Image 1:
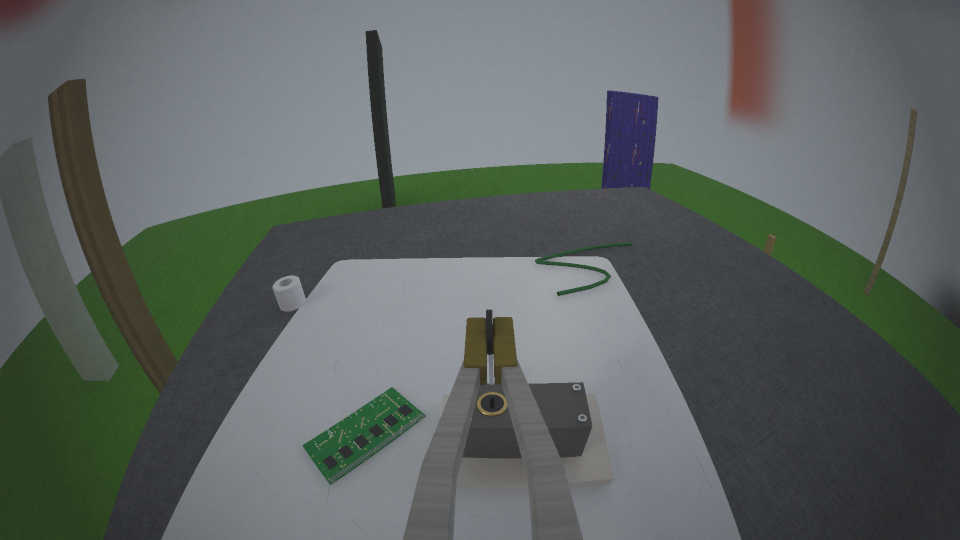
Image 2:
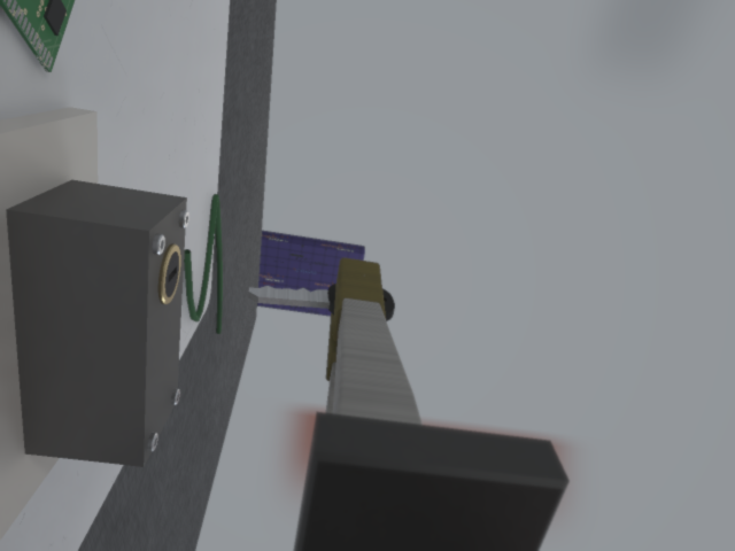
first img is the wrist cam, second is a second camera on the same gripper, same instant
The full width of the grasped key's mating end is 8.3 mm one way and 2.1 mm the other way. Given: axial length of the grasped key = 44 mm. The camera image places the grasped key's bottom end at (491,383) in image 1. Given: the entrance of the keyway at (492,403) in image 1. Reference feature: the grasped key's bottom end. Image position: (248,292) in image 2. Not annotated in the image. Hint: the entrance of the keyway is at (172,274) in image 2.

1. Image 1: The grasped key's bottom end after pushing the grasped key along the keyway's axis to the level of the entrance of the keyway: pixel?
(491,409)
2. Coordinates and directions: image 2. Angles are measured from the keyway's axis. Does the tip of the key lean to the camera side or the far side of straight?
It leans to the camera side, by 5°.
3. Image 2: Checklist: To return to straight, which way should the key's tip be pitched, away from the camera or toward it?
The tip should be pitched 5° away from the camera.
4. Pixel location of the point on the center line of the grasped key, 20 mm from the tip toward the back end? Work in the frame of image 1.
(490,354)
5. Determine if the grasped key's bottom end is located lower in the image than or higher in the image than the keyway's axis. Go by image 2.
lower
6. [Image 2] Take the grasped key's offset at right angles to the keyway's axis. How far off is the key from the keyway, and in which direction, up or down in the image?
2 mm down
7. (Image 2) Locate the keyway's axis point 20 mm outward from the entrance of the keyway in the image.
(238,283)
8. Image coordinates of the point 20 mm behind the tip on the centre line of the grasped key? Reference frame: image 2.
(315,298)
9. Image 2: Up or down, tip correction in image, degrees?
Up 3°
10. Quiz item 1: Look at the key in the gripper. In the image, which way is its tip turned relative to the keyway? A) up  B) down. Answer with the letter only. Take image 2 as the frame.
B
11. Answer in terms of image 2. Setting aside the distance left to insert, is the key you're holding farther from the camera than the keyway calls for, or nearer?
Nearer
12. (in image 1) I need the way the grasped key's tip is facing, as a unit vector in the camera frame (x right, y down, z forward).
[0.04, 0.92, 0.40]
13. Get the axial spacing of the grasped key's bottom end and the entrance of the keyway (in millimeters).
24 mm
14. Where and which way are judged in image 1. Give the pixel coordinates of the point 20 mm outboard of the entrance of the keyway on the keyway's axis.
(491,381)
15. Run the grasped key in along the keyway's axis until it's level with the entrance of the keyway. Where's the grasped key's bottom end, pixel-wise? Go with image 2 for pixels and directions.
(167,280)
